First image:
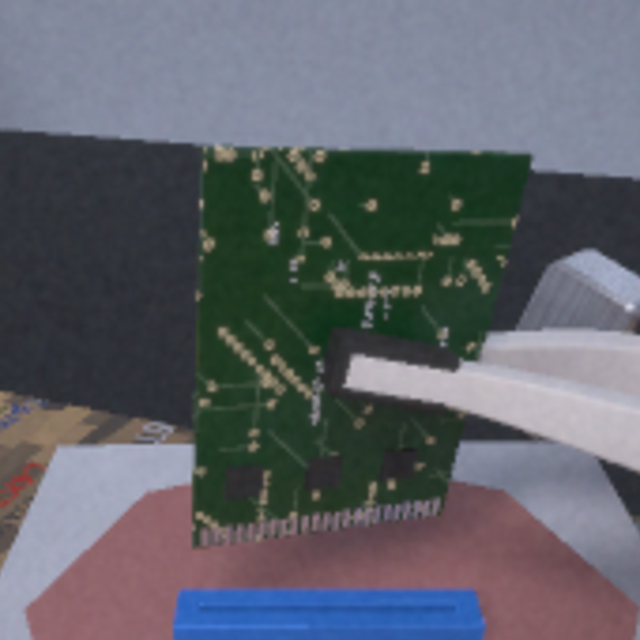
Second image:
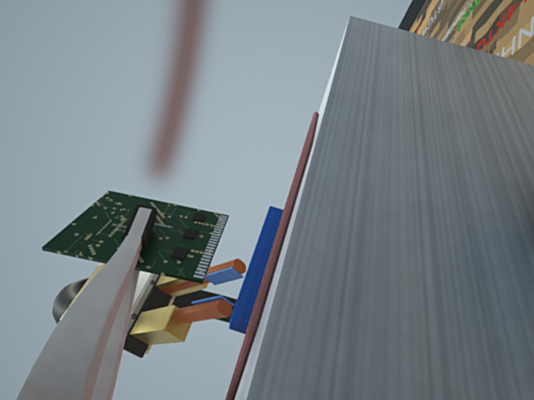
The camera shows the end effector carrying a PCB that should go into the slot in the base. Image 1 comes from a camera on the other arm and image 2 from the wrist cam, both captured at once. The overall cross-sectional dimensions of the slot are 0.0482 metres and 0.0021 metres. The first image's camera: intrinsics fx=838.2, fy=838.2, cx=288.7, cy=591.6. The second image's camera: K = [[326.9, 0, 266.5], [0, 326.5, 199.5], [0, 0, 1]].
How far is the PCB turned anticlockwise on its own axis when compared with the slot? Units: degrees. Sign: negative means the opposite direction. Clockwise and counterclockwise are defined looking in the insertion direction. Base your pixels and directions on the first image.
20
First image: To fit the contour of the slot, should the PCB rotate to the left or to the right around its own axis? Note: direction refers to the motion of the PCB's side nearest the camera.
Left
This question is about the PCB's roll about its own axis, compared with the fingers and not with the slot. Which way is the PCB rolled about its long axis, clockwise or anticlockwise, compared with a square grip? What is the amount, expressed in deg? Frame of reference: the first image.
Anticlockwise, 11°
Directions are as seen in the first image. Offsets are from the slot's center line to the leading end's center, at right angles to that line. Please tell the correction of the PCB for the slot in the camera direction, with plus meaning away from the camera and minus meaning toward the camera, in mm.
-2.3 mm
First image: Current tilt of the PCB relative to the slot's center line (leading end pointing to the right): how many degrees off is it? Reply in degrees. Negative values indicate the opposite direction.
-6
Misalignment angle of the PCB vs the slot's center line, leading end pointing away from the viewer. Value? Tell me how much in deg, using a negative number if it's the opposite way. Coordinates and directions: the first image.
1
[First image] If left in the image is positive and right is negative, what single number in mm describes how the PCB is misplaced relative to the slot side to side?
+1.3 mm
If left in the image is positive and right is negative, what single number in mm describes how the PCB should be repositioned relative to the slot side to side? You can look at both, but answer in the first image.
-1.3 mm
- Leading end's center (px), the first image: (322,529)
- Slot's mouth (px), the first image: (327,606)
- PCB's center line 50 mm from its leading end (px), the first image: (364,240)
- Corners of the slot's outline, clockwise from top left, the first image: (200,603), (455,602), (456,609), (199,610)
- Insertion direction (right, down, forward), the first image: [0.01, 0.78, 0.62]
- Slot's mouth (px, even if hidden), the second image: (251,260)
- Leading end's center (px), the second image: (217,244)
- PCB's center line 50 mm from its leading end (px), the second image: (105,221)
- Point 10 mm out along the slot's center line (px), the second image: (229,253)
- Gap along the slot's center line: 16.0 mm
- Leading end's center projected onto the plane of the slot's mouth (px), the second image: (252,255)
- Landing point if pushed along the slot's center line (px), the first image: (320,598)
